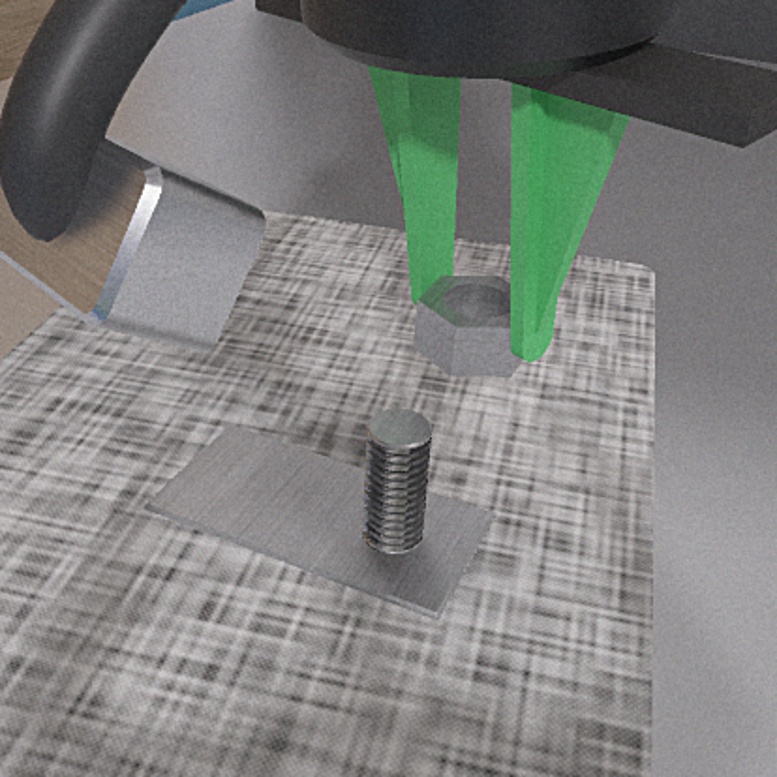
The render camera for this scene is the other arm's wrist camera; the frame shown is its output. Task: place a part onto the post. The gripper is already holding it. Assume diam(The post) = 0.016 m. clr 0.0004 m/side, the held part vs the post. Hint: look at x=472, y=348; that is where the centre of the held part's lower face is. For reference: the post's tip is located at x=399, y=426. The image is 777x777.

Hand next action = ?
Shift the part 15.8 mm to the left and 21.3 mm nearer to the camera. Then guide it straight on.

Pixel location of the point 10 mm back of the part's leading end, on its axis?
x=476, y=313

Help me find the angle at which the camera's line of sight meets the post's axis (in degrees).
53.4°

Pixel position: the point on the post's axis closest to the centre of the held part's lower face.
x=401, y=391

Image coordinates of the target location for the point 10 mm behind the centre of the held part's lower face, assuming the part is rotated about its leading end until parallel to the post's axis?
x=476, y=313

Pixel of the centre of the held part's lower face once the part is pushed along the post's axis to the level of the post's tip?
x=468, y=382
